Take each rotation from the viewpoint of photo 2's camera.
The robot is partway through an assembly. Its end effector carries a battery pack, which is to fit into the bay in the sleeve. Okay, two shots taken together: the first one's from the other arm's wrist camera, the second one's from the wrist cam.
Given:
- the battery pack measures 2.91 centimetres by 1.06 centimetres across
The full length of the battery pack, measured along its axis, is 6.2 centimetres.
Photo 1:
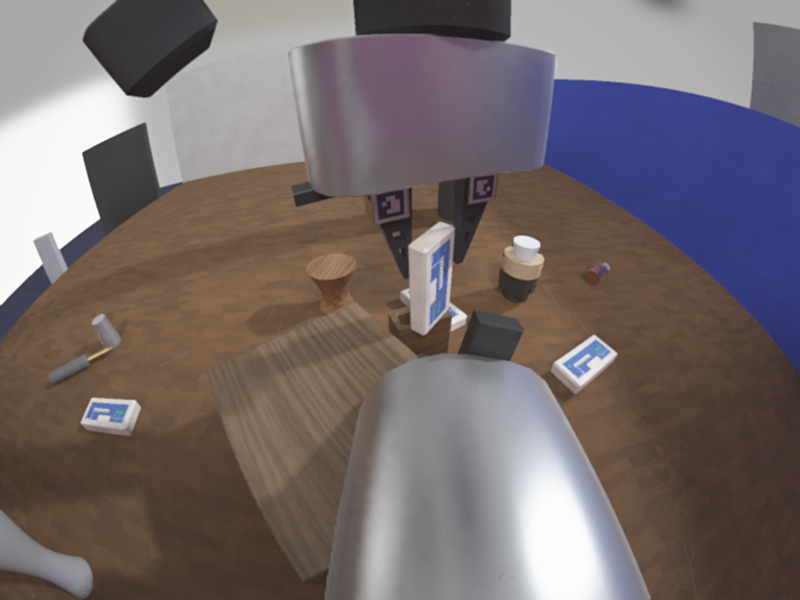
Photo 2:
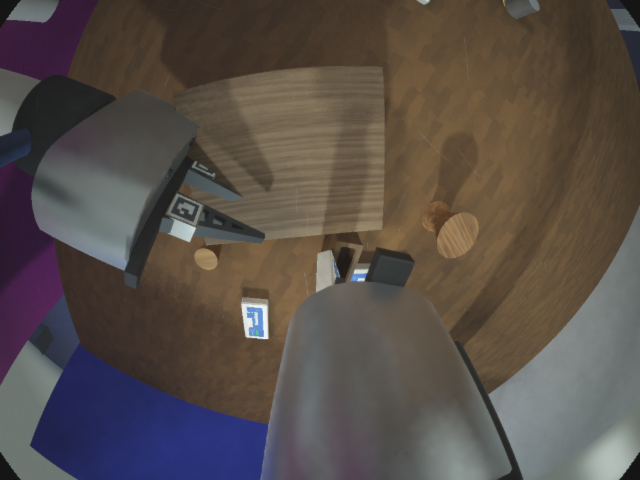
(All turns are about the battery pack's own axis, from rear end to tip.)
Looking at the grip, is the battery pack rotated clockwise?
No
